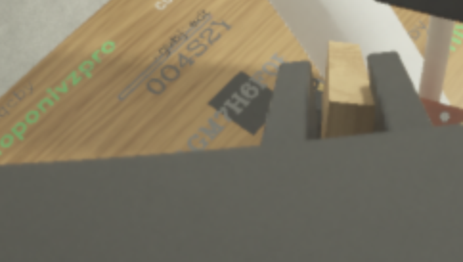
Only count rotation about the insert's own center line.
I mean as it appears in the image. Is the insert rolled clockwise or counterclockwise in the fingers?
Clockwise

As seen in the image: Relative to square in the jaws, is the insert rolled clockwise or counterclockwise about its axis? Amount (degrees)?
12° clockwise
